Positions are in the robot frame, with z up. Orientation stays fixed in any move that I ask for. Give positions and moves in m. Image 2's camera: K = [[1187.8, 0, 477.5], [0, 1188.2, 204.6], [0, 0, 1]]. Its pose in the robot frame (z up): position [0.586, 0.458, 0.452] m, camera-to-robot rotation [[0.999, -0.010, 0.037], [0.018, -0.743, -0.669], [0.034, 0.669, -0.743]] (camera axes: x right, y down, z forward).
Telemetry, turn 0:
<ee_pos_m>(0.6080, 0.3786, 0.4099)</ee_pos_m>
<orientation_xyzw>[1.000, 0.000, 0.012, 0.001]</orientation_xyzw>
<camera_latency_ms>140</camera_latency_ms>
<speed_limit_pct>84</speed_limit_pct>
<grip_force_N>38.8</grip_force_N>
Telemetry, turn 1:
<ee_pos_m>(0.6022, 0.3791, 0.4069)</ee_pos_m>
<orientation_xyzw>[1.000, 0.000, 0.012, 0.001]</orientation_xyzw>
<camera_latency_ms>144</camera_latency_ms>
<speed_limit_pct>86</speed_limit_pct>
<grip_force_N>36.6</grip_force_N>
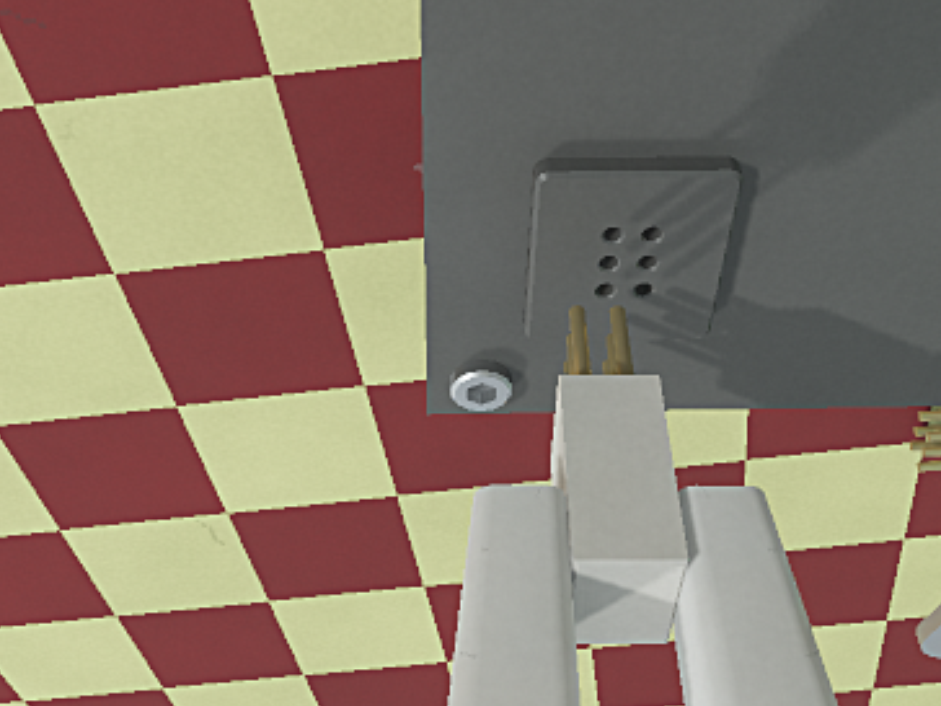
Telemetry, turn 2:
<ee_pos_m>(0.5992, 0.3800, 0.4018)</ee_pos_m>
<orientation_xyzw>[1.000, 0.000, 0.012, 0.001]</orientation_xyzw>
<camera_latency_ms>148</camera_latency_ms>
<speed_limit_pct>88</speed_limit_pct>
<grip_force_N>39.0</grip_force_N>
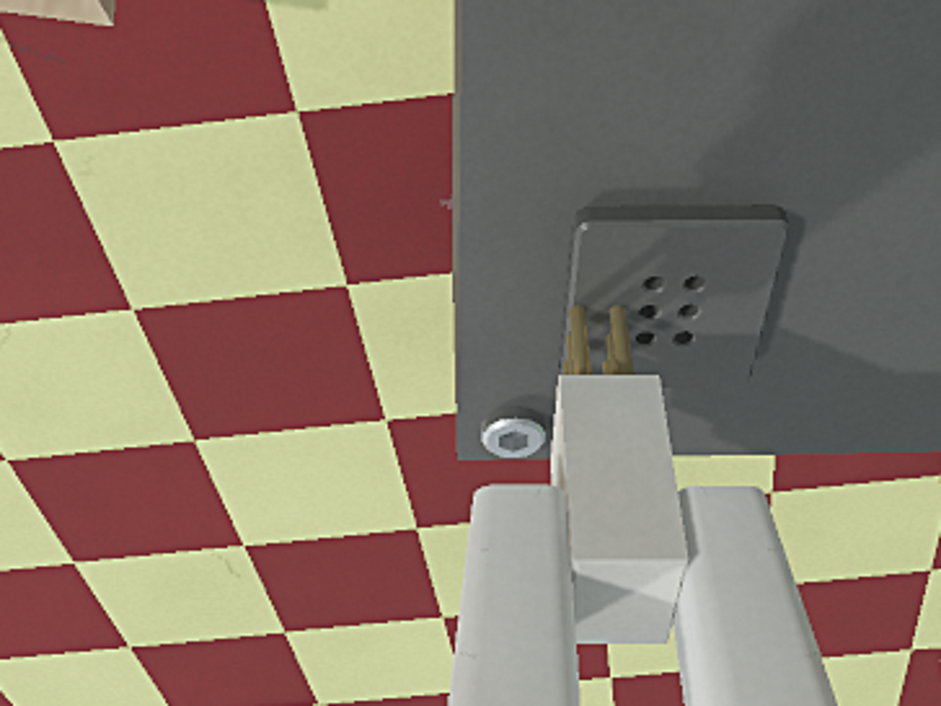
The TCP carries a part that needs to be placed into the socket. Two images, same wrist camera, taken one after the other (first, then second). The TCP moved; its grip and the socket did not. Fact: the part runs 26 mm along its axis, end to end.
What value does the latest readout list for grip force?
39.0 N
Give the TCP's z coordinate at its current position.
0.4018 m
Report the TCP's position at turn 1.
(0.6022, 0.3791, 0.4069)
